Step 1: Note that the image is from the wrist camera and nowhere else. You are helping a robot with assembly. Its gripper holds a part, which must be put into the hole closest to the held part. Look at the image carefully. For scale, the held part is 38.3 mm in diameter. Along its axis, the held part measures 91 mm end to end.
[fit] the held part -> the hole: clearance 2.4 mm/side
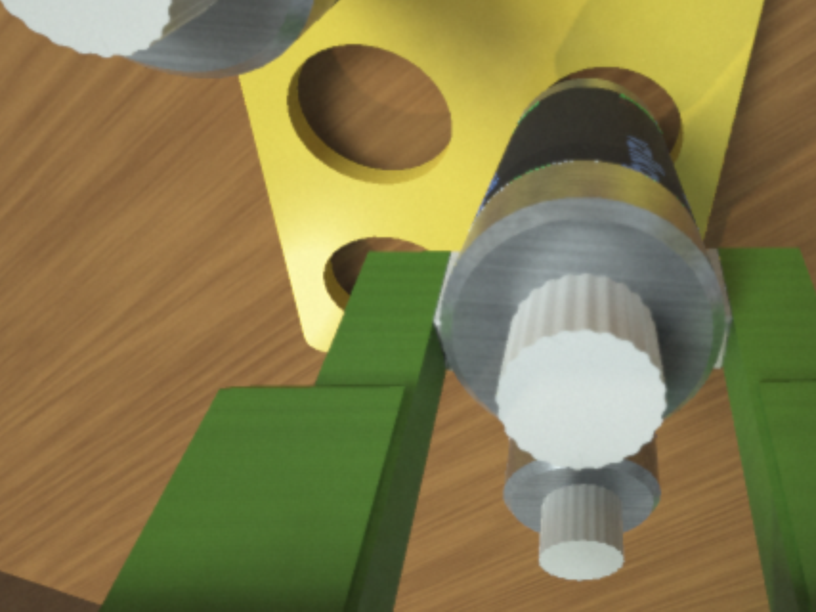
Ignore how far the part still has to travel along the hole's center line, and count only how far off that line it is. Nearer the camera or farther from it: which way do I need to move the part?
Farther from it.
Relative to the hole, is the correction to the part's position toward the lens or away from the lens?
Away from the lens
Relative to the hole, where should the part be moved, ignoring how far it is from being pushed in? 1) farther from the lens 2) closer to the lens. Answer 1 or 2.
1
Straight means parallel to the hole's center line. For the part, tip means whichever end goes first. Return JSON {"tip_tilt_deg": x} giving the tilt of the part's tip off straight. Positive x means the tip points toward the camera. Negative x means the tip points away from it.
{"tip_tilt_deg": -15.0}
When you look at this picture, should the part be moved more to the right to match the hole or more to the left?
right
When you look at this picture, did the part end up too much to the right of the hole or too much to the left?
left
